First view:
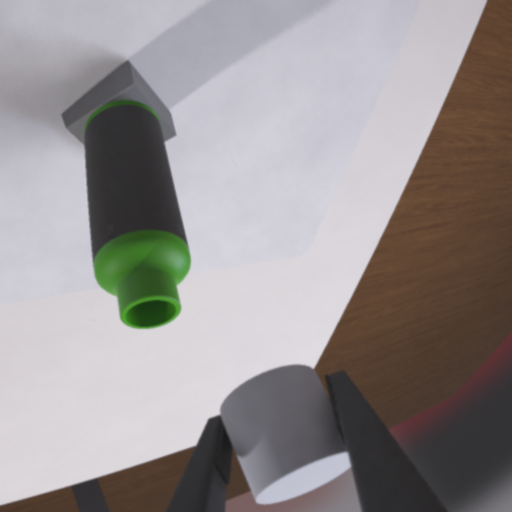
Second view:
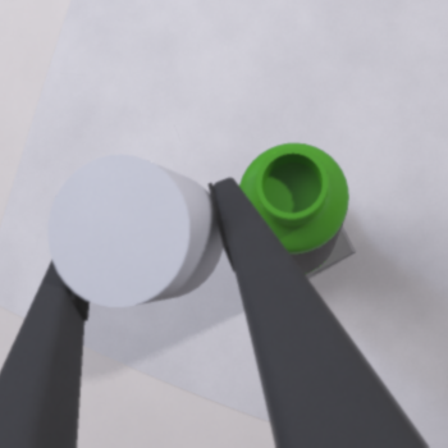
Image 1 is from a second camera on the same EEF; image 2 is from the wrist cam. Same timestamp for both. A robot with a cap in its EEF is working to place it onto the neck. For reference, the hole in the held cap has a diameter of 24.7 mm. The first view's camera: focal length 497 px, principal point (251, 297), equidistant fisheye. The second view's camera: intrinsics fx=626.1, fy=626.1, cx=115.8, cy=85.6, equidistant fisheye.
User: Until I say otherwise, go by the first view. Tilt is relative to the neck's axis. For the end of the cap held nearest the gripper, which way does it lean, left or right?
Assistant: right
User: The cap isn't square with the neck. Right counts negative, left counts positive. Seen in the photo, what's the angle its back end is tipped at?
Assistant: -6.8°
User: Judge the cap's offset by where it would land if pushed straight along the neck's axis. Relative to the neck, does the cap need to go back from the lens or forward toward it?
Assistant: Back from the lens, 21.5 mm.
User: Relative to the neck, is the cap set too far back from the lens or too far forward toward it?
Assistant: Too far forward toward the lens, 21.5 mm.
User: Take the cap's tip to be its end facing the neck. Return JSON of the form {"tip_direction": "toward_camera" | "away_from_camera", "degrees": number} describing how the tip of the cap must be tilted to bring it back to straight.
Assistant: {"tip_direction": "toward_camera", "degrees": 6.4}
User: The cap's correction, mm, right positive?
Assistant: -30.4 mm
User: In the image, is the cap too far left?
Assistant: No
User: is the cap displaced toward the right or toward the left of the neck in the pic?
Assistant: toward the right
